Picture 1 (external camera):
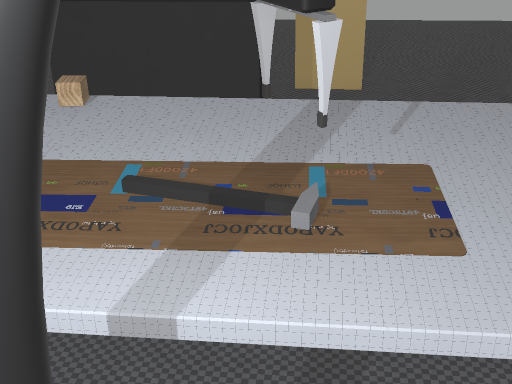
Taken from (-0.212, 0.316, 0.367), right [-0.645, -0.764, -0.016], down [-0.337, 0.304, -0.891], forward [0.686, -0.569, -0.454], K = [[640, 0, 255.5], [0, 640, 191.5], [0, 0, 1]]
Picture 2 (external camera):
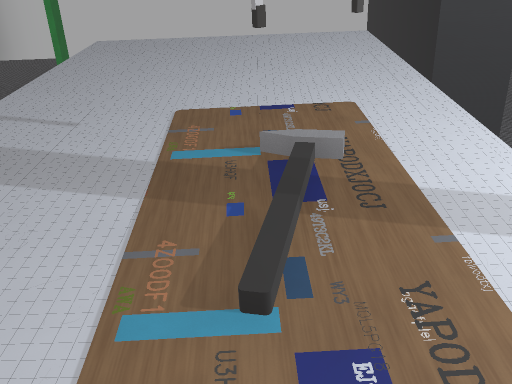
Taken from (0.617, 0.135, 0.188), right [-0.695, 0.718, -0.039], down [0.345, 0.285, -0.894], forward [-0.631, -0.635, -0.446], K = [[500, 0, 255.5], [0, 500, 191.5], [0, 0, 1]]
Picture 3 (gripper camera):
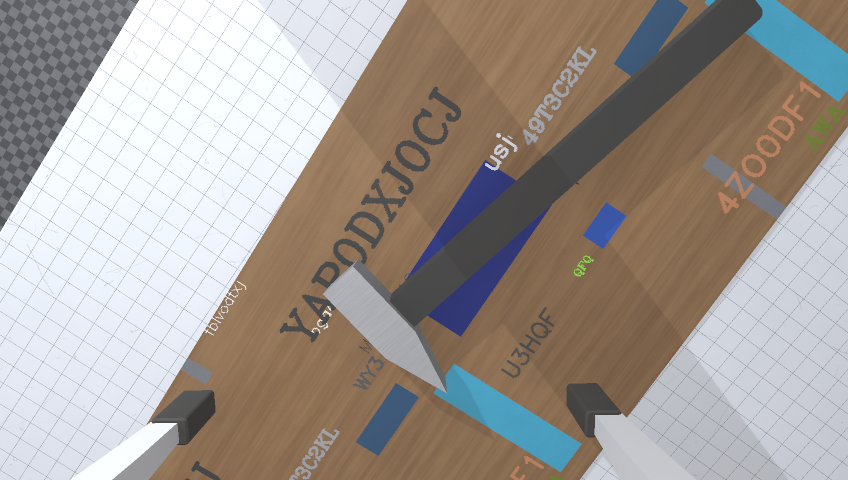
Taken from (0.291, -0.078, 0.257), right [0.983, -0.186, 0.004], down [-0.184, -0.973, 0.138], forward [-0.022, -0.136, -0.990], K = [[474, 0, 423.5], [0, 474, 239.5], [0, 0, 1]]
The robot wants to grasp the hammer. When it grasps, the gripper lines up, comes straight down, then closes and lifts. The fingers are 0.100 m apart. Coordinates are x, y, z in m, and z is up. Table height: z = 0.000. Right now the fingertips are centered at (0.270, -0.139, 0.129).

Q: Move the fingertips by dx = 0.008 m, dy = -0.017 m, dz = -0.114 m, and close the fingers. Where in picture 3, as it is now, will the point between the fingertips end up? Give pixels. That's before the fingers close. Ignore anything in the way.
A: (426, 324)

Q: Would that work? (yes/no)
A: yes
